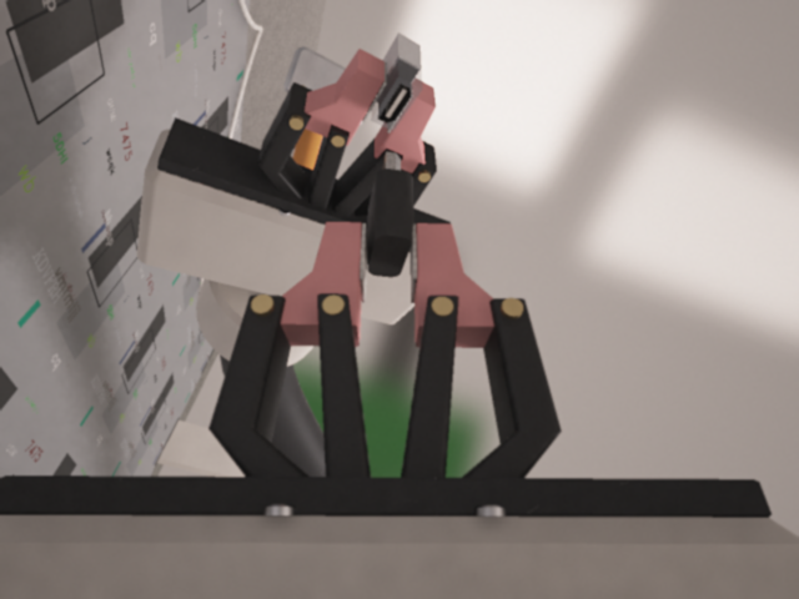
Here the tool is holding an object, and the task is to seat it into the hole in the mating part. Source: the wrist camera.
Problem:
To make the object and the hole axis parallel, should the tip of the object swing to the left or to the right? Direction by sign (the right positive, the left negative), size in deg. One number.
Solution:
0

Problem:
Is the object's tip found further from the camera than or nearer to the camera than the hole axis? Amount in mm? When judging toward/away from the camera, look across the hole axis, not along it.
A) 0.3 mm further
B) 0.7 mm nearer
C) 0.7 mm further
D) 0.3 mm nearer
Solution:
C

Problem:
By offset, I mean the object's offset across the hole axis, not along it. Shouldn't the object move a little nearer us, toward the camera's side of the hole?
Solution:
Yes

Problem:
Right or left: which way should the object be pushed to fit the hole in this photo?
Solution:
It should be pushed to the right.

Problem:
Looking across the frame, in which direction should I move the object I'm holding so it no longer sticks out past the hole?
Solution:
To the right.

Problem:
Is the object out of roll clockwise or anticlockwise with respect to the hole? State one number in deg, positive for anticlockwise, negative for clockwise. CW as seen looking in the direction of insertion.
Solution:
+19

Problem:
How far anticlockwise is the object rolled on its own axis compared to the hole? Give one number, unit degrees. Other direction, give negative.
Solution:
+19
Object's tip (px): (389, 171)
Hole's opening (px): (395, 105)
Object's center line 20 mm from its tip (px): (389, 225)
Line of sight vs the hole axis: 37 deg
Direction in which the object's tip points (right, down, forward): [0.00, -0.86, 0.51]
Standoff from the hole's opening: 28.1 mm
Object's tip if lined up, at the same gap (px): (395, 169)
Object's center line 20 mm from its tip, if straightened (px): (389, 225)
